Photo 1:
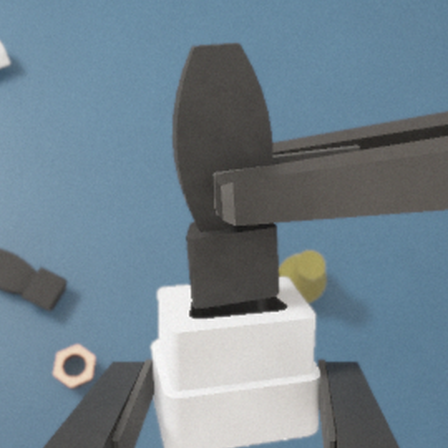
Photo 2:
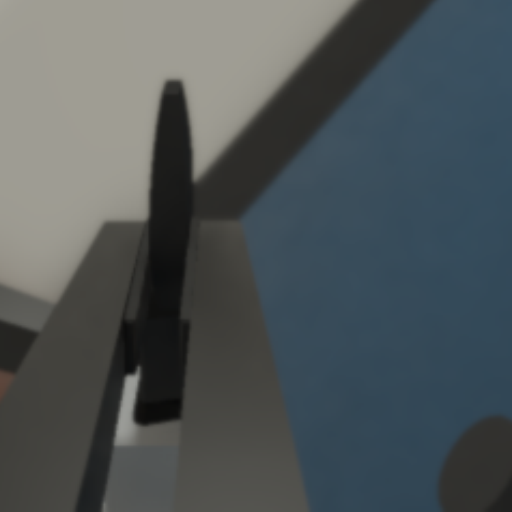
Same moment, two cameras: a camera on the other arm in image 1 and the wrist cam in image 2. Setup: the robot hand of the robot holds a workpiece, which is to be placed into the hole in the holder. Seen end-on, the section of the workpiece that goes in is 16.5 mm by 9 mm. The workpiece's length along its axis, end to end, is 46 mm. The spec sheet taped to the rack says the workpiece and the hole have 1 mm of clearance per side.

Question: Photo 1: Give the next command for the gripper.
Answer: Swing the workpiece's rear end 4° to the right, pivoting on its leading end. Then slide it straight in.
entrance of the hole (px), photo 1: x=234, y=302
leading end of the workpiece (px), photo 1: x=232, y=293
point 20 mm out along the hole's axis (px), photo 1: x=236, y=200
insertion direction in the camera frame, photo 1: [-0.03, 0.96, 0.29]
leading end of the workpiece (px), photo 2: x=173, y=371
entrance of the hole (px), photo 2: x=173, y=384
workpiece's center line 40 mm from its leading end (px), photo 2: x=172, y=124
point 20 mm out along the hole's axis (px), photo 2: x=169, y=269
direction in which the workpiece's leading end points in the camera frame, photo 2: [-0.01, 0.98, 0.21]
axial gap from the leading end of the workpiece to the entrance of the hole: 1.9 mm
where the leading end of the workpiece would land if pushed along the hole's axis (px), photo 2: x=173, y=382
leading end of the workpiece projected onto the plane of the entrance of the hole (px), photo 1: x=232, y=302
